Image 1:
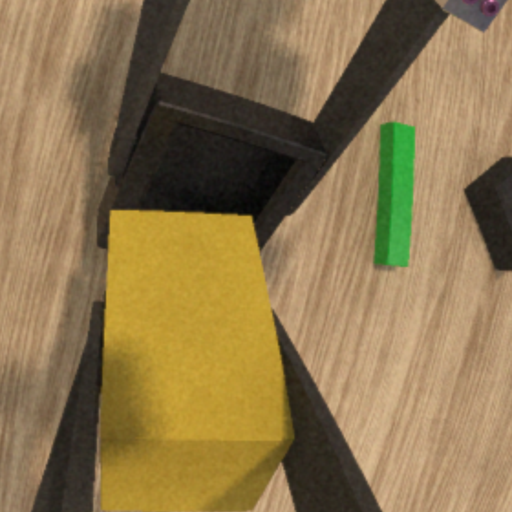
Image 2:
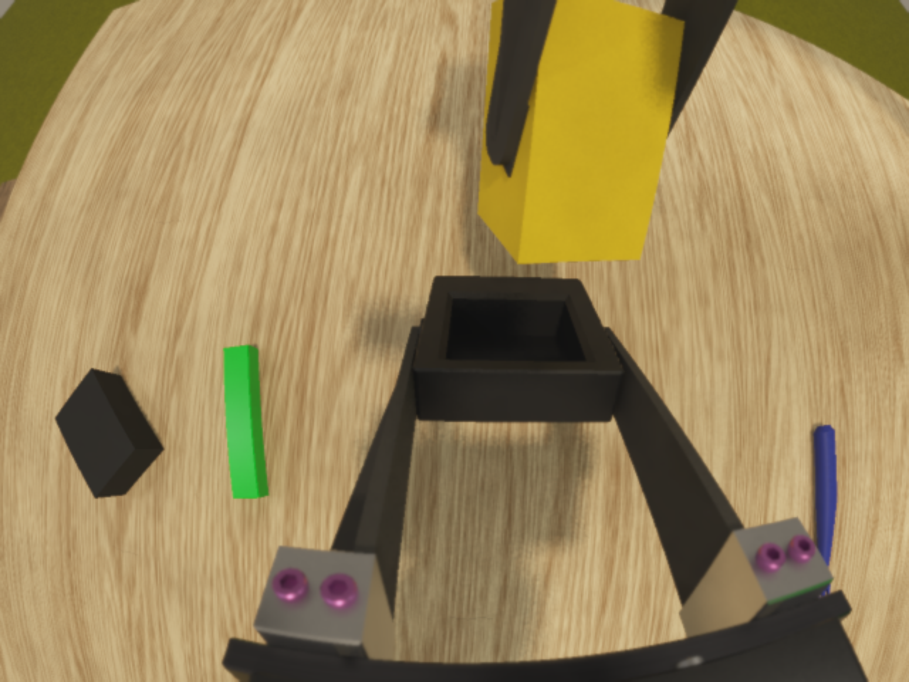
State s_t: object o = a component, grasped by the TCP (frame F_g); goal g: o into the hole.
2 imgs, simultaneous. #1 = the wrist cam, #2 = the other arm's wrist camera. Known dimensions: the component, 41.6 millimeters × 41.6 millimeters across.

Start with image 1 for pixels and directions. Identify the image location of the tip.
[175, 263]
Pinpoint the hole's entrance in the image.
[214, 192]
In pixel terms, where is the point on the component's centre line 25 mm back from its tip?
[179, 323]
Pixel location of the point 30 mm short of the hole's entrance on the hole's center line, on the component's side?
[226, 256]
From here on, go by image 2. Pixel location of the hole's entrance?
[513, 322]
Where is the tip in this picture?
[554, 234]
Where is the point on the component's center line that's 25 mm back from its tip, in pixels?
[565, 161]
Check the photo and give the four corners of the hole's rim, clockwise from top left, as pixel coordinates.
[452, 293], [565, 296], [588, 358], [445, 355]
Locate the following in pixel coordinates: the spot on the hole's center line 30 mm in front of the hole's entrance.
[518, 236]
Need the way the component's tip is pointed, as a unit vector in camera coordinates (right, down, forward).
[-0.05, 0.81, 0.59]
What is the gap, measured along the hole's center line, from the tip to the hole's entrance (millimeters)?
28
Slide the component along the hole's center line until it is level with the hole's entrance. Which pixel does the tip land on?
[547, 309]
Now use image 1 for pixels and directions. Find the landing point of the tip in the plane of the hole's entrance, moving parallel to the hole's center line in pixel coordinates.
[169, 202]
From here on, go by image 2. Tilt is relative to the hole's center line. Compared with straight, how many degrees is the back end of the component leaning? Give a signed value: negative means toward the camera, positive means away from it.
-4°
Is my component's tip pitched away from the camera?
Yes.
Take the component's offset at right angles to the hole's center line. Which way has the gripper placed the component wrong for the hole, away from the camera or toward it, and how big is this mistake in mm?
Away from the camera, 11 mm.
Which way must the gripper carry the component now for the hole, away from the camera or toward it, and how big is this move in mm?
Toward the camera, 11 mm.
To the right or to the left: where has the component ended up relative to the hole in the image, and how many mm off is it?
To the right, 12 mm
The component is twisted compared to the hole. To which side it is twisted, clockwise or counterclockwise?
Counterclockwise
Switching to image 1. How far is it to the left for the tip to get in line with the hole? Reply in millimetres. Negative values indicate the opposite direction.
-16
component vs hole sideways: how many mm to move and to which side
16 mm, right
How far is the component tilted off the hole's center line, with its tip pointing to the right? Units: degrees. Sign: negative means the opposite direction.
1
